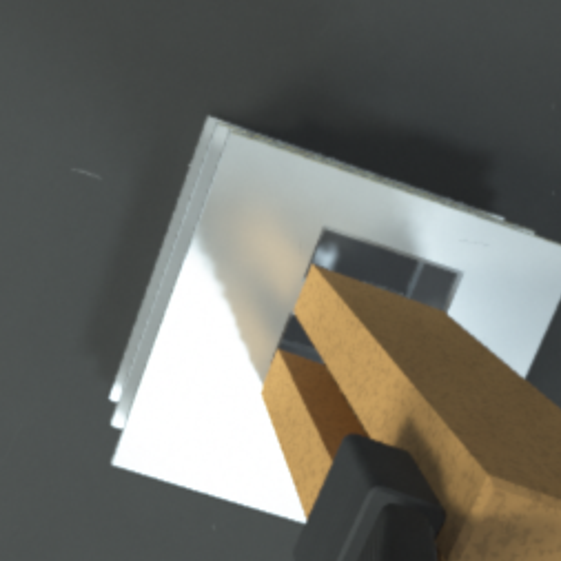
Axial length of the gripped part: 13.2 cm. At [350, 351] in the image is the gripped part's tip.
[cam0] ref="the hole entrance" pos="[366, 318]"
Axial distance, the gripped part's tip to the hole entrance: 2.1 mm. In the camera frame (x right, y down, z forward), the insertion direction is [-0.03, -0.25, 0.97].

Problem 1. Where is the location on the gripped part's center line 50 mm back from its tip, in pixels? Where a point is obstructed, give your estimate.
[399, 420]
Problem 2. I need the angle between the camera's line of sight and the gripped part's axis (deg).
20°
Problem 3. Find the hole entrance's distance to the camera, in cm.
26.7 cm
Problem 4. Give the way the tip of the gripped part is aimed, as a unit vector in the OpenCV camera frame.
[0.00, -0.25, 0.97]
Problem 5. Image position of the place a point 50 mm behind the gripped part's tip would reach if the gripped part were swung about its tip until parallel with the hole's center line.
[406, 421]
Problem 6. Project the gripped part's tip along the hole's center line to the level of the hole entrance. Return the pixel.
[348, 349]
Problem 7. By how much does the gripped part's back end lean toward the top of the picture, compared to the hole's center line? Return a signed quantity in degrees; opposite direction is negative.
0
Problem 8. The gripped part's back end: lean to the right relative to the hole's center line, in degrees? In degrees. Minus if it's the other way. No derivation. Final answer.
-2
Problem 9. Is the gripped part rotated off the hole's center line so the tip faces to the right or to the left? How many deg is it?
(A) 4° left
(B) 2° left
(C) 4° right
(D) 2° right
D
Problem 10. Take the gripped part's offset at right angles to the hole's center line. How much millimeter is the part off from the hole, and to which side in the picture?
4.1 mm to the left
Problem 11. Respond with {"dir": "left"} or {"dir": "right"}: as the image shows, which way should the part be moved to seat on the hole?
{"dir": "right"}
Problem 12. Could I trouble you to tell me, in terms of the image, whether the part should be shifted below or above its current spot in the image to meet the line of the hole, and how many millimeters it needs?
Above, 7.8 mm
